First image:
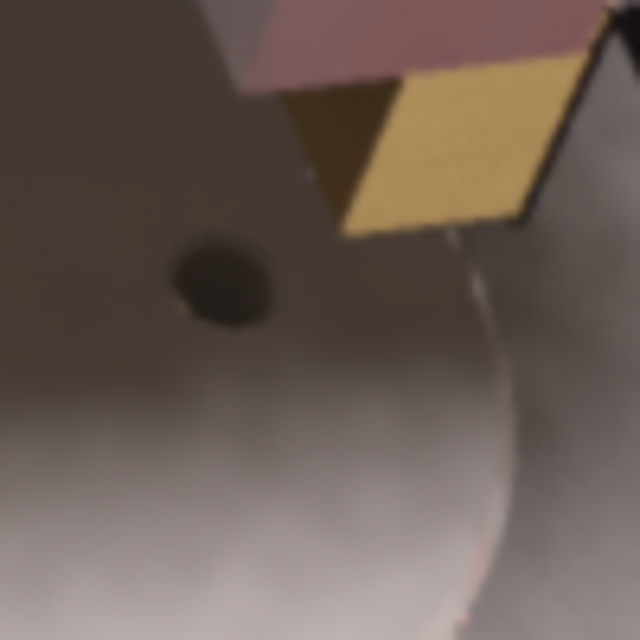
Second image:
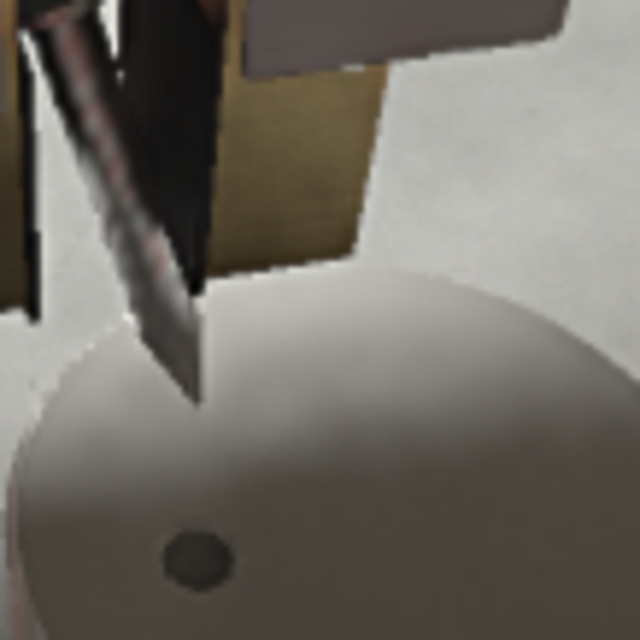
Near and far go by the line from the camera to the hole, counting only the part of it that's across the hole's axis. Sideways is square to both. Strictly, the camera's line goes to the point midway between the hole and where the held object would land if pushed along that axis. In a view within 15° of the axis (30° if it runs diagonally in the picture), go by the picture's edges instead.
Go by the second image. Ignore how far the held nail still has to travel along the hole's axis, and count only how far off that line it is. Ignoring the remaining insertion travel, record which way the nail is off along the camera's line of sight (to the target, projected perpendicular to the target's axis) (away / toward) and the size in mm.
Away, 3.2 mm
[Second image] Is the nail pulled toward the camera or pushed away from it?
pushed
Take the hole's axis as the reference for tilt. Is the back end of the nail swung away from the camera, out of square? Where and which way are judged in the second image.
Yes
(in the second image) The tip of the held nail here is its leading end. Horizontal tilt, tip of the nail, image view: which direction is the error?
Right
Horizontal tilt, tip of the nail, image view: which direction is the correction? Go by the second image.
Left
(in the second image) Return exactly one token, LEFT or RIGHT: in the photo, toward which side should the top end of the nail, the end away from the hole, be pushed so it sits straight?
RIGHT
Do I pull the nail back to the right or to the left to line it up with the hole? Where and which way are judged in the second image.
right
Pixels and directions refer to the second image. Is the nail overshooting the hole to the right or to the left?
left
